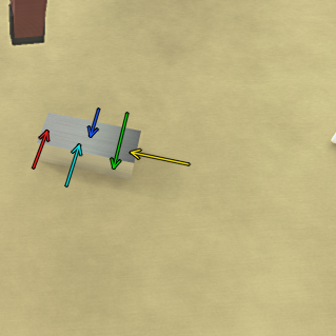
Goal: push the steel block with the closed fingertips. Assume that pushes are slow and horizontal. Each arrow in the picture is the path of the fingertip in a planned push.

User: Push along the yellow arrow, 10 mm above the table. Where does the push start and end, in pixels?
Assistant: From (188, 164) to (131, 152)

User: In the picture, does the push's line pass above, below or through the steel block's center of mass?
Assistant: Through it

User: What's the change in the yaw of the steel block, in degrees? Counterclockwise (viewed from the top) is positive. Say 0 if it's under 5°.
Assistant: 0
